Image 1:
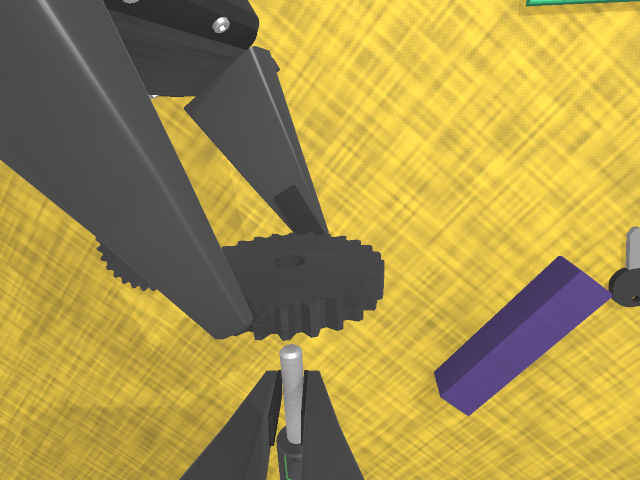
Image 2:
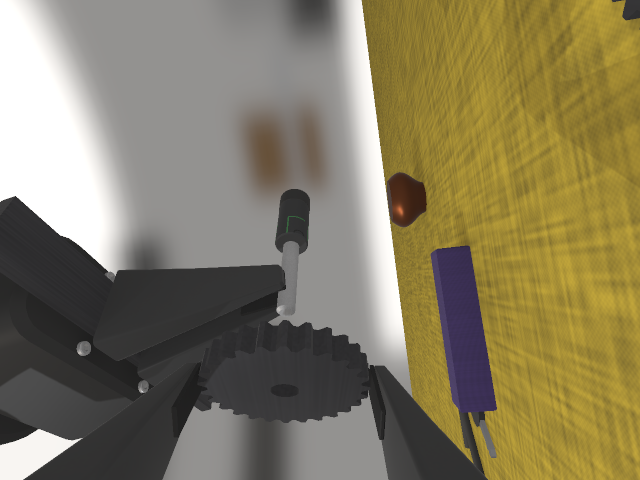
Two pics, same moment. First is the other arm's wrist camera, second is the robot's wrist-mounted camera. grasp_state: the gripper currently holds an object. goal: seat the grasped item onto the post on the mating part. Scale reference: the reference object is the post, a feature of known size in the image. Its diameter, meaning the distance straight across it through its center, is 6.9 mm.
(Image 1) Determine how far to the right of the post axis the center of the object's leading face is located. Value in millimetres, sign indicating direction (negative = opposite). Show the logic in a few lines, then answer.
Leading end at (291,286), post at (290,348)
Gap along the axis ≈ 20.3 mm
Pushed straight on, it lands at (295,345)
Its miss has a component of 5.2 px to the right
Scale that way ≈ 3.27 px/mm
Offset = 5.2 / 3.27 = 1.6 mm
Answer: 1.6
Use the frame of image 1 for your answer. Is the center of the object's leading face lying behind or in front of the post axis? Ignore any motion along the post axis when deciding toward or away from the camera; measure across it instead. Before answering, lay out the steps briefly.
Image 1: leading end at (291,286), post at (290,348)
Image 2: leading end at (286,366), post at (285,313)
Let g be the gap along the axis, d the offset away from image 1's camera, and s the offset to the right in image 1
s ≈ 1.6 mm
In image 1 it looks 17.2 mm out along the axis: 0.81 g + 0.58 d = 17.2
In image 2 it looks 1.8 mm across the axis (right is positive): 0.87 d + 0.48 s = 1.8
Solving: g = 20.4 mm, d = 1.2 mm
Answer: behind
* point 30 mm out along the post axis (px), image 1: (283,257)
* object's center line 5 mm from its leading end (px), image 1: (290,271)
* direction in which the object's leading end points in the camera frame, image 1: [0.04, 0.94, 0.33]
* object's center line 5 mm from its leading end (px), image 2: (285,381)
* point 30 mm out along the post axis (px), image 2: (278,394)
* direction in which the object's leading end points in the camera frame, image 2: [0.00, -0.69, 0.72]
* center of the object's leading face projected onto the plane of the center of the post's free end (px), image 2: (290,314)
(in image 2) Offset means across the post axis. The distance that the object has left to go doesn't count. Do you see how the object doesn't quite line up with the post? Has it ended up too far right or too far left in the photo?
It's ended up too far right.
